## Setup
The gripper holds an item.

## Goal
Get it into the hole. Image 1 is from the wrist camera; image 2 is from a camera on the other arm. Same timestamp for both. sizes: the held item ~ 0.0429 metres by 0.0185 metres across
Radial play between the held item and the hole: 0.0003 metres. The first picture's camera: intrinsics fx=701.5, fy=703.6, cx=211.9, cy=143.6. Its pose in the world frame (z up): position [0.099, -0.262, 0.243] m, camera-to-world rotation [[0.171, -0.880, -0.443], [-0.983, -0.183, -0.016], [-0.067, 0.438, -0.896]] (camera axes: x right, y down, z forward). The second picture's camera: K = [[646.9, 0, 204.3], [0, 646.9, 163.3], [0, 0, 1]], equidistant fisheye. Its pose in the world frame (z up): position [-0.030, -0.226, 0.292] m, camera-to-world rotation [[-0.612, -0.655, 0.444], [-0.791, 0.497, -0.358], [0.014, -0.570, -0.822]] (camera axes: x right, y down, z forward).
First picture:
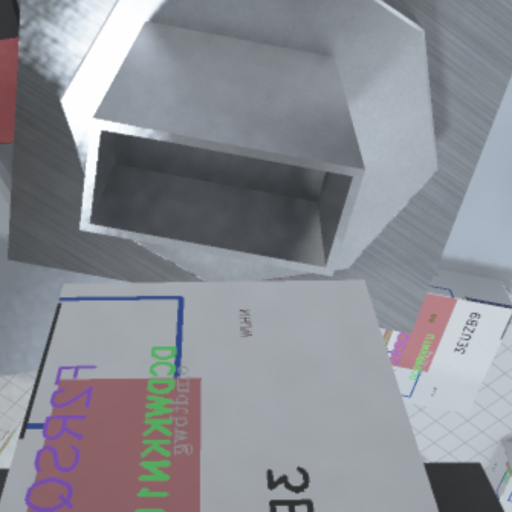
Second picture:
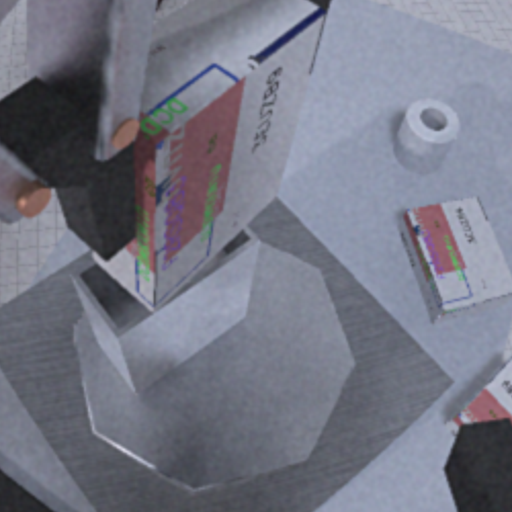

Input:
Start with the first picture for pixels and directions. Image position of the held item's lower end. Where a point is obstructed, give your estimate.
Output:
(214,330)
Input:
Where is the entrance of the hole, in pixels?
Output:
(217,200)
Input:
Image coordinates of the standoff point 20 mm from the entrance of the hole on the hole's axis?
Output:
(209,269)
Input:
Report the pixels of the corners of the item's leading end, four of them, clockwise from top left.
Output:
(64,282), (364,278), (353,375), (76,378)
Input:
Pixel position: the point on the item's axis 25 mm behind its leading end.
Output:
(216,477)
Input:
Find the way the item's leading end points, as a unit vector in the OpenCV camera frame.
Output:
[-0.01, -0.45, 0.89]
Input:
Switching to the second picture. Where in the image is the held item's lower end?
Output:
(189,227)
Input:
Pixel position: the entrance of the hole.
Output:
(165,257)
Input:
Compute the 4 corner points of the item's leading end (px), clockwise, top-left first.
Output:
(94,260), (219,153), (277,195), (153,313)
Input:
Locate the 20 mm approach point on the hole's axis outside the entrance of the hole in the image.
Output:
(162,220)
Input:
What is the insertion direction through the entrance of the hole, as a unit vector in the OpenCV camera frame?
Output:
[-0.01, 0.57, 0.82]
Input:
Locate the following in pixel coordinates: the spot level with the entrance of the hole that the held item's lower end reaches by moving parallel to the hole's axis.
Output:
(190,272)
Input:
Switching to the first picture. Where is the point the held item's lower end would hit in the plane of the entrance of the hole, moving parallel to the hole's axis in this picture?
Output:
(223,238)
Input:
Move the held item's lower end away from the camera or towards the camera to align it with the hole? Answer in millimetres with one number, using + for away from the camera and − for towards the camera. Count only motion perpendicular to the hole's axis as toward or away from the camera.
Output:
-7.6
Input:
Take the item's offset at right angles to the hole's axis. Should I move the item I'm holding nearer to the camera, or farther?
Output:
I should move it nearer.
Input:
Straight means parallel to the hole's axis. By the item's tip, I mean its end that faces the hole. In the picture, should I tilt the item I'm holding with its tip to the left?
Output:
No
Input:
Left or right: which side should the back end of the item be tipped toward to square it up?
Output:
Left
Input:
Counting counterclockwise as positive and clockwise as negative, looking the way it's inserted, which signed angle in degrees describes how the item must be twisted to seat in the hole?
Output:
-11°
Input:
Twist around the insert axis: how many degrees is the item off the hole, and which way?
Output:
11°, counterclockwise
